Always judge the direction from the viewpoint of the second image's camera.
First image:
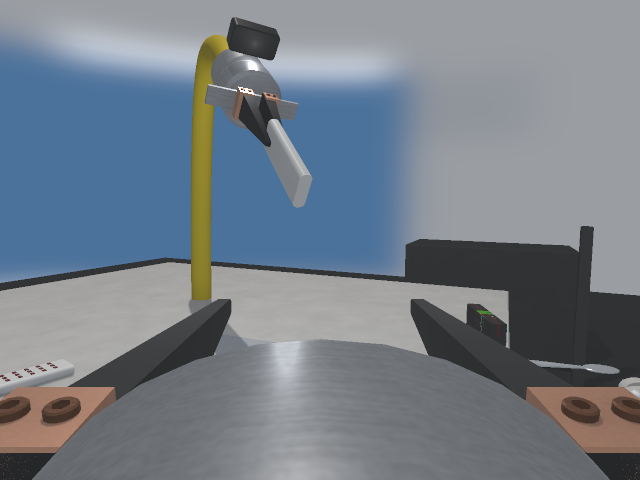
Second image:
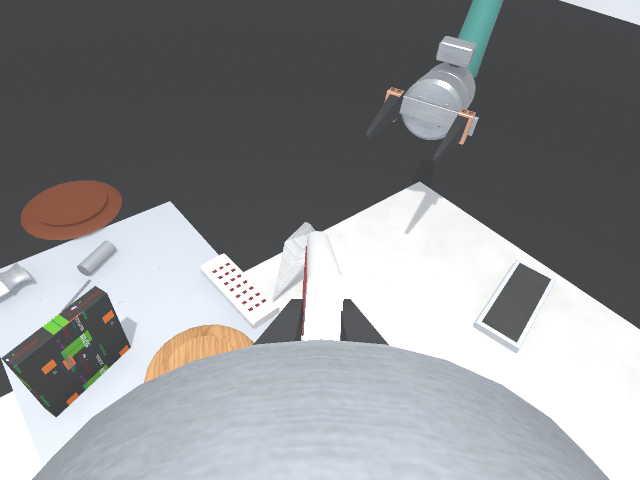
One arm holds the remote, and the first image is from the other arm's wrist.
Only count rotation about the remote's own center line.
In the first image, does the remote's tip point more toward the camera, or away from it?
toward
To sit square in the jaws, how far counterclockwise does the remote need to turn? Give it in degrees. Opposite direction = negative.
4.4
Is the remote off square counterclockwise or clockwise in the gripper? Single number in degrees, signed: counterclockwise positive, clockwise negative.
-4.4
